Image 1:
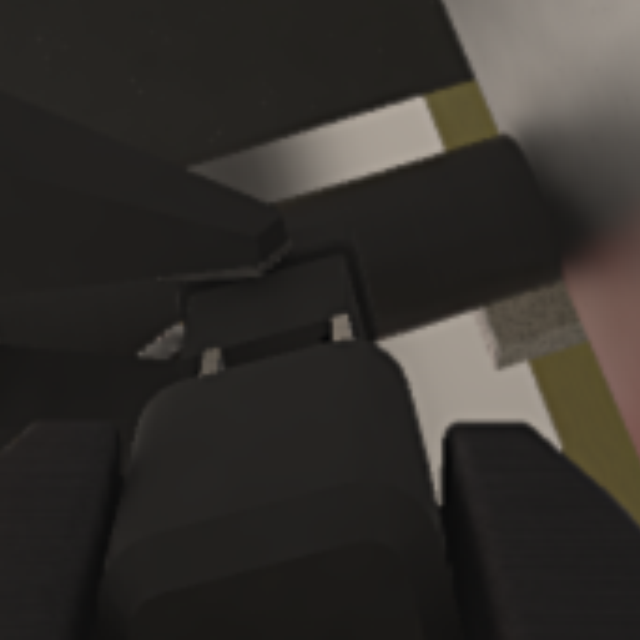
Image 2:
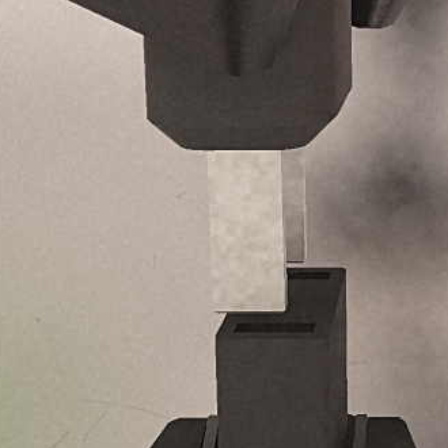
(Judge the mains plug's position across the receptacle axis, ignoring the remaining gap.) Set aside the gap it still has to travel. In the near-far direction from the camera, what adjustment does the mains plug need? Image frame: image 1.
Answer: Move it farther from the camera.
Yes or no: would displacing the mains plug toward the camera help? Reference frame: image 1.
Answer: No
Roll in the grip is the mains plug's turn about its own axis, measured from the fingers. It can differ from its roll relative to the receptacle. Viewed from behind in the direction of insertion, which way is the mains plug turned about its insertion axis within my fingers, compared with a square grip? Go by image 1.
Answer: Anticlockwise
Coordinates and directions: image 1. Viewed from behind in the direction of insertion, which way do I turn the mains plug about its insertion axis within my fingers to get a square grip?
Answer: Clockwise
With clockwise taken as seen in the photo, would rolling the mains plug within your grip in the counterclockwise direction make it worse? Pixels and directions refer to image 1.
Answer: Yes
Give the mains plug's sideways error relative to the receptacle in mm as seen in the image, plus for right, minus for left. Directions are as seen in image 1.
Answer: +1 mm
